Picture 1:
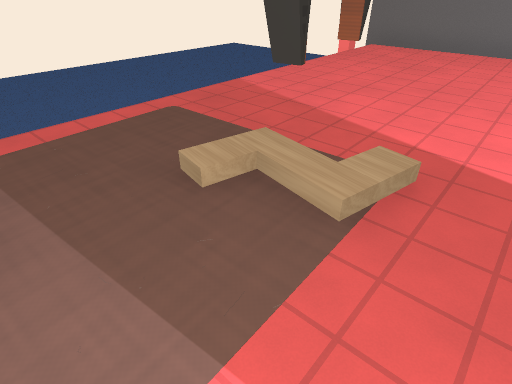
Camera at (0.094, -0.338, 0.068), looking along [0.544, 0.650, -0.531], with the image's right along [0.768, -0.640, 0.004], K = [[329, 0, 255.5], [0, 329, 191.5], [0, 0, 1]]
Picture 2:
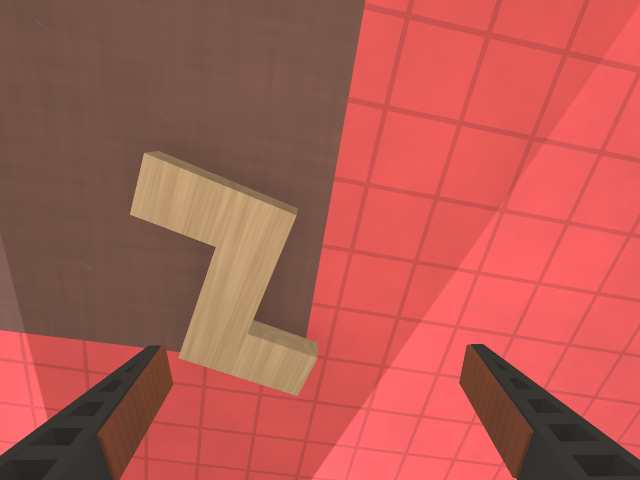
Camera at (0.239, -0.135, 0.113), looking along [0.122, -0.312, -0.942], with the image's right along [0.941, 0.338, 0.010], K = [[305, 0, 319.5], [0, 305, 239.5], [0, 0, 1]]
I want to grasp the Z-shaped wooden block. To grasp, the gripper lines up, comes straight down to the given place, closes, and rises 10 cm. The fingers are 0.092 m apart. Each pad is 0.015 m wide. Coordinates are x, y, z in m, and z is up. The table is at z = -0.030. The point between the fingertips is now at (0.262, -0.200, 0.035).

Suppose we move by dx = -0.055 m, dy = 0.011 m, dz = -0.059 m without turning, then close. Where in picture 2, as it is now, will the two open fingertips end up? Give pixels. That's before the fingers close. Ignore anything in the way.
(112, 223) and (311, 223)

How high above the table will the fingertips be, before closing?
0.007 m

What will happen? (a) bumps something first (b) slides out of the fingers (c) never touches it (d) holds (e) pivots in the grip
d
